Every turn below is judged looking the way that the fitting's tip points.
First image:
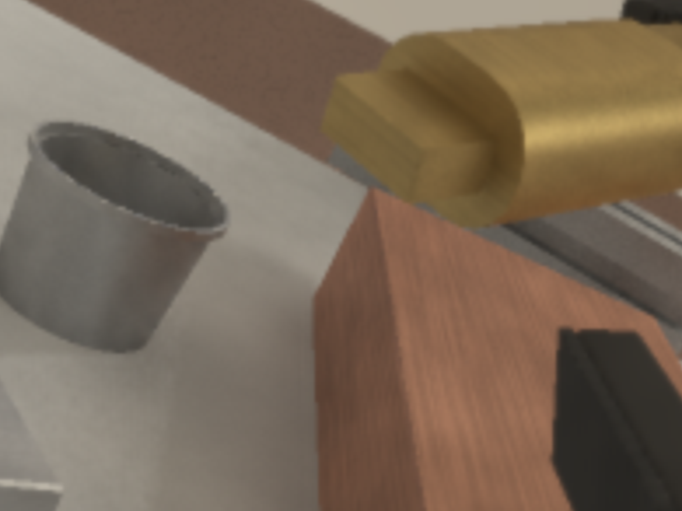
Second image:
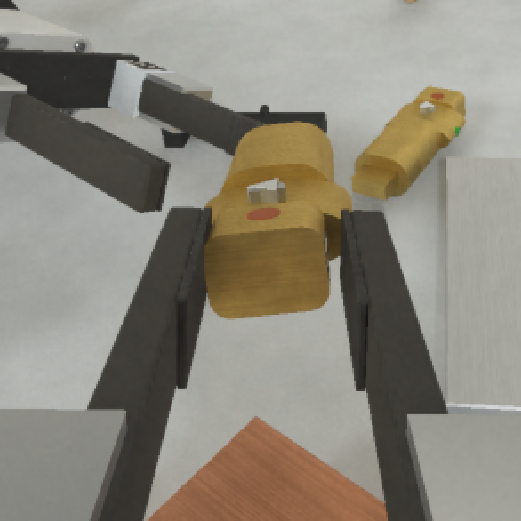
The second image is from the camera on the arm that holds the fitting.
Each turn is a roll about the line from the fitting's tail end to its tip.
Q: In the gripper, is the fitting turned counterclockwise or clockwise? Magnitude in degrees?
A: 8° counterclockwise

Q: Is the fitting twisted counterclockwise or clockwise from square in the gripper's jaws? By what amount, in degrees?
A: 8° counterclockwise
